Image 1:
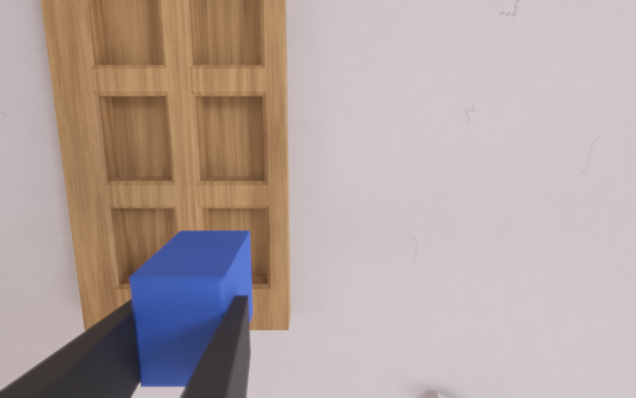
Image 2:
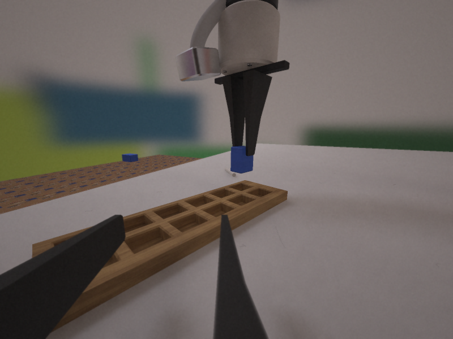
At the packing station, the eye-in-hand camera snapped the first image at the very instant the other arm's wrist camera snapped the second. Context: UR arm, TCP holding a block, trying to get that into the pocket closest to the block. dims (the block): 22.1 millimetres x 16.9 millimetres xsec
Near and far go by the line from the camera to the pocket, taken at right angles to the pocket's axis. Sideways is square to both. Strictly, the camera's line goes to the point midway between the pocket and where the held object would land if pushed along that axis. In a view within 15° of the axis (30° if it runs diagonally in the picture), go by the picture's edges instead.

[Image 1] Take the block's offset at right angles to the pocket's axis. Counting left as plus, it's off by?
0.6 mm

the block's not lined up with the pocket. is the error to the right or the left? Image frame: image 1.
to the left

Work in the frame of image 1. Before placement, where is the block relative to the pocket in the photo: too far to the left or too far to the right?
It's too far to the left.

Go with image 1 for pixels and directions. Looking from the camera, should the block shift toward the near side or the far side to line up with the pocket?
Far side

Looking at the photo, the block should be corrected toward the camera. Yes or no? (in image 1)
No

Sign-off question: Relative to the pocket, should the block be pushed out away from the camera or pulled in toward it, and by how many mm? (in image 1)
Out away from the camera, 0.6 mm
